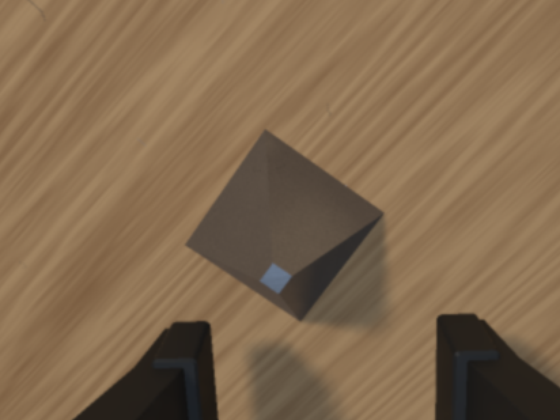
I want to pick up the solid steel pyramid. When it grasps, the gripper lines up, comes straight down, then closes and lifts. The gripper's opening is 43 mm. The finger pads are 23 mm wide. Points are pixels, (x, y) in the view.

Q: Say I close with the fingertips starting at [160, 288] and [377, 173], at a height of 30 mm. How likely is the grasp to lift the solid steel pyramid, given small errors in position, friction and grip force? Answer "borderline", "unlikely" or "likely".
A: borderline
